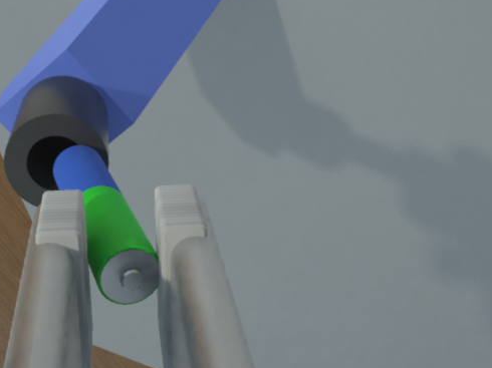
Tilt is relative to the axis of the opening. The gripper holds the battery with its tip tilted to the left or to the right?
The tip is tilted to the left.
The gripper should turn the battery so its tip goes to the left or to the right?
So the tip goes to the right.
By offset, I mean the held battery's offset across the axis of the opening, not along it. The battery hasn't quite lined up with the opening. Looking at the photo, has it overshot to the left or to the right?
It has overshot to the right.
